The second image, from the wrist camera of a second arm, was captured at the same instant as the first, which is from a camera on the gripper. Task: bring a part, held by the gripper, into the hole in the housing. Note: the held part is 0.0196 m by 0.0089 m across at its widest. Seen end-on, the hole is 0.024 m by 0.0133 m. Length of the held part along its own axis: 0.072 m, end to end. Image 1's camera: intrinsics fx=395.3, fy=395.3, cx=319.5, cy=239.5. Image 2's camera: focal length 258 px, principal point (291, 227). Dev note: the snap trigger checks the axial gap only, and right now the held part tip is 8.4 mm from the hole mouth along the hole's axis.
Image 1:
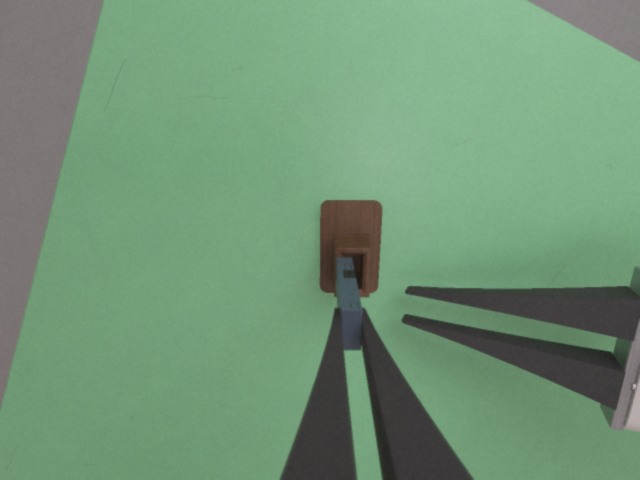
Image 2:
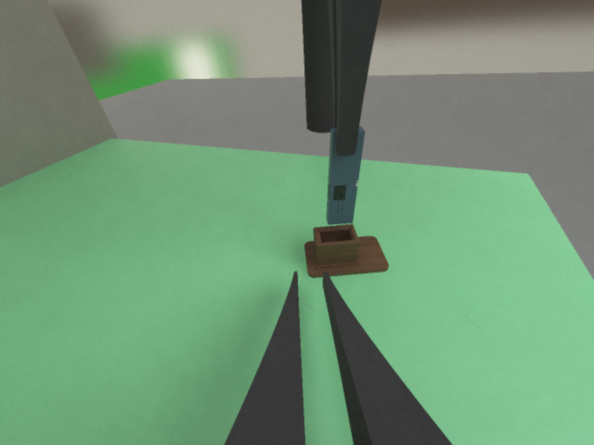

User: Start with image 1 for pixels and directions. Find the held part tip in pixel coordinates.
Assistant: (343, 272)
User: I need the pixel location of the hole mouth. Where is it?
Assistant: (352, 273)
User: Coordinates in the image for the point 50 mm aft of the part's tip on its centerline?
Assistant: (348, 308)
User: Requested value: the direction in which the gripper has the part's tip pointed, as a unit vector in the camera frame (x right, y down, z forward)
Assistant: [0.01, -0.26, 0.96]
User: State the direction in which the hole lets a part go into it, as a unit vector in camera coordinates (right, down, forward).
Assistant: [0.01, -0.30, 0.95]
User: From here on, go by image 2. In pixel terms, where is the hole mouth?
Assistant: (335, 234)
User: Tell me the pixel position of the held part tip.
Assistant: (339, 220)
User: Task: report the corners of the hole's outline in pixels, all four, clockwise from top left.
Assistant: (319, 230), (348, 227), (352, 238), (321, 241)
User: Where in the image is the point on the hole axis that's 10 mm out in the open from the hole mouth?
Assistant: (335, 224)
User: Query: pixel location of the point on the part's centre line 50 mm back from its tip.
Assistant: (344, 162)
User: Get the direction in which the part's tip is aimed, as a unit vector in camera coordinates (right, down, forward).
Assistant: [0.04, 0.78, 0.63]
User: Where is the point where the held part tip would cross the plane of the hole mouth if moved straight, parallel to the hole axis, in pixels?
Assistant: (338, 228)
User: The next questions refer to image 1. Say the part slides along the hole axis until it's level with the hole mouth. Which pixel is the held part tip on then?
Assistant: (343, 267)
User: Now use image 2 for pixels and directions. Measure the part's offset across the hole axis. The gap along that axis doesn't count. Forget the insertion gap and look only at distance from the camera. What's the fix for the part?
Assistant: Move it toward the camera.
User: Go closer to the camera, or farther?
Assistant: Closer.
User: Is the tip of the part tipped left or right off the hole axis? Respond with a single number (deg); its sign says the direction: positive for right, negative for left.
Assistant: -2
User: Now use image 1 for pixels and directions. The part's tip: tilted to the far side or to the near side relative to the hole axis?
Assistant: far side
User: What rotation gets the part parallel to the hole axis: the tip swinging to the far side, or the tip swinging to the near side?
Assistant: near side
